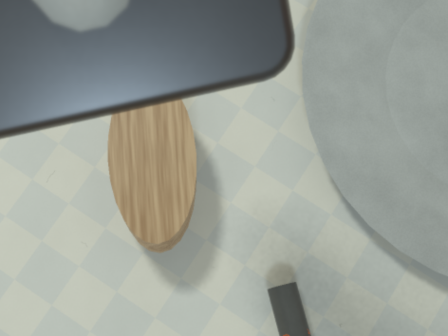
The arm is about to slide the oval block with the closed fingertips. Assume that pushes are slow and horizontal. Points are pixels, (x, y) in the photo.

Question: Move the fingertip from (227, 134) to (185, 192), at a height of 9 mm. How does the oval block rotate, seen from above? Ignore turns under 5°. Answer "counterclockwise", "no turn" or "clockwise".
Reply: clockwise
